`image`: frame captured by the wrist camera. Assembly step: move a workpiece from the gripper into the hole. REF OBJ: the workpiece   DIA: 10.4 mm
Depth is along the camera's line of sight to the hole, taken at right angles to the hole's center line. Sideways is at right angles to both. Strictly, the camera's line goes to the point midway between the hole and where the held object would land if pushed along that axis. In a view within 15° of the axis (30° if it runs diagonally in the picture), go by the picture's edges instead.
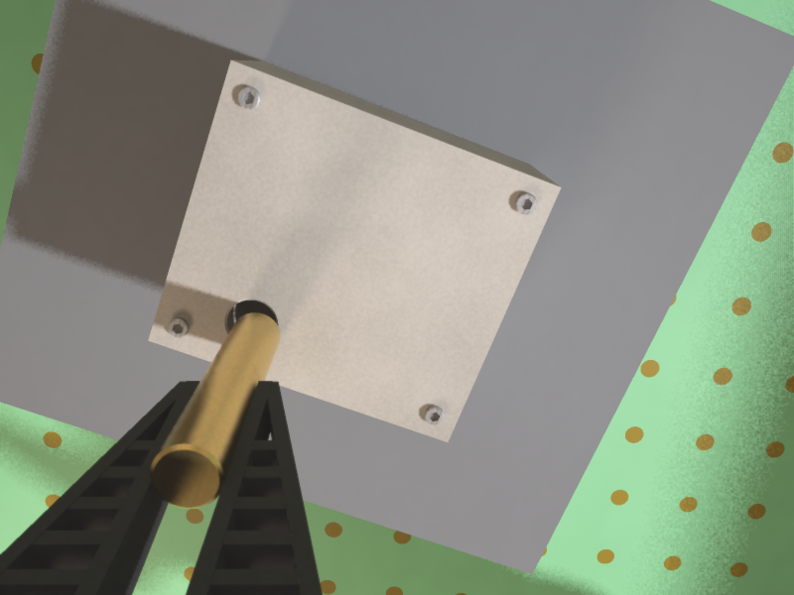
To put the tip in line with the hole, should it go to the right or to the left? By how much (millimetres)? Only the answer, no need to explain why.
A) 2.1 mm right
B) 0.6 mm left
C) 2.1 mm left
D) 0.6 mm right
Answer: C
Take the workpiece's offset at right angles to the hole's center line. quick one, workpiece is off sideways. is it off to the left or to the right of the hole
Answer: to the right
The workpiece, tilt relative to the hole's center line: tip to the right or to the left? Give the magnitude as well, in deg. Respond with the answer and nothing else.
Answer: 1 degree left
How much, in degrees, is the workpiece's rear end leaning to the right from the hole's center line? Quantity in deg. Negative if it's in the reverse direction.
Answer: 1
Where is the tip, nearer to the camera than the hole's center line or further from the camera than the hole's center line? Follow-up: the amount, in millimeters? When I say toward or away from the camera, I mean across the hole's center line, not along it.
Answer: 0.9 mm further
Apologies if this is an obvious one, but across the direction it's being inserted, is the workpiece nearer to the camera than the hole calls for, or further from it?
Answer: further
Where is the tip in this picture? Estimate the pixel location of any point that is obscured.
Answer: (256, 334)
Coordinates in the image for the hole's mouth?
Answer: (251, 323)
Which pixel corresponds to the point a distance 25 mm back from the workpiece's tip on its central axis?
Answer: (233, 382)
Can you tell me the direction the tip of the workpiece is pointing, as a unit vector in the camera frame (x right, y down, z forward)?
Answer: [-0.01, -0.30, 0.95]
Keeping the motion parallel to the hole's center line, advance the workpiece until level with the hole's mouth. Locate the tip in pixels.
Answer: (258, 331)
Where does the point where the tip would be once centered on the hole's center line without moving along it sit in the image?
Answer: (249, 326)
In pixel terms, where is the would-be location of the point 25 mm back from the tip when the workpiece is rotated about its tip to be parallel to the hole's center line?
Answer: (231, 382)
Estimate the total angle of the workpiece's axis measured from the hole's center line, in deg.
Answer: 1
